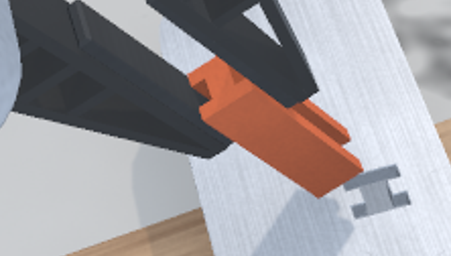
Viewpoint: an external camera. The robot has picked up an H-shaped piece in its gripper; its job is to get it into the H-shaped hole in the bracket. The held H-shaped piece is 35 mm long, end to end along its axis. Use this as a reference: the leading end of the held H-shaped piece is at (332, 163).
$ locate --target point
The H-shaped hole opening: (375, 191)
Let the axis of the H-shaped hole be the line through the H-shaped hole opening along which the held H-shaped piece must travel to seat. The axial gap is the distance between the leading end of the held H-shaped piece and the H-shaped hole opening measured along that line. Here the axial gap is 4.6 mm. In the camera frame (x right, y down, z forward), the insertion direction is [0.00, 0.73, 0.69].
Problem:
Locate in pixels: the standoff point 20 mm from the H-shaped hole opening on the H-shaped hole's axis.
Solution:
(364, 109)
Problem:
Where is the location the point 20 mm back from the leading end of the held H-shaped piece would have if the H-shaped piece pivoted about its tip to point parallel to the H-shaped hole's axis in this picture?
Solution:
(319, 80)
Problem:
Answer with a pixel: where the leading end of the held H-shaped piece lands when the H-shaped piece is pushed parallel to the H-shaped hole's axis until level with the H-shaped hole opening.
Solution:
(335, 181)
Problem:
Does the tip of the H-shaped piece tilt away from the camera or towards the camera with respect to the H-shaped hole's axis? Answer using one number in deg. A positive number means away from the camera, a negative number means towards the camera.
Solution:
15
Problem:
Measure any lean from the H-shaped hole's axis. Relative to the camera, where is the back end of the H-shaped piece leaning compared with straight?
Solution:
Toward the camera
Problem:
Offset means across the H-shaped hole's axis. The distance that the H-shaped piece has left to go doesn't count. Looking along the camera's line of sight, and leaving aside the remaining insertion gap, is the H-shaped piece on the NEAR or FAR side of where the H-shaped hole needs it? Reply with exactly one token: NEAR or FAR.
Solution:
FAR
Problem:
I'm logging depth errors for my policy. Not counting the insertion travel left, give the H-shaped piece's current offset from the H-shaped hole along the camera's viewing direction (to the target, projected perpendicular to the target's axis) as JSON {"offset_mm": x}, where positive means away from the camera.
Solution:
{"offset_mm": 4}
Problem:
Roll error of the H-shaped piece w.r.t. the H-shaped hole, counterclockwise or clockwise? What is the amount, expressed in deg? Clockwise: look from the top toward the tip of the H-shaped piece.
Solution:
1° counterclockwise
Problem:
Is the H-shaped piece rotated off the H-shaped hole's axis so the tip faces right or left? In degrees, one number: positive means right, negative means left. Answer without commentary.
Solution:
24
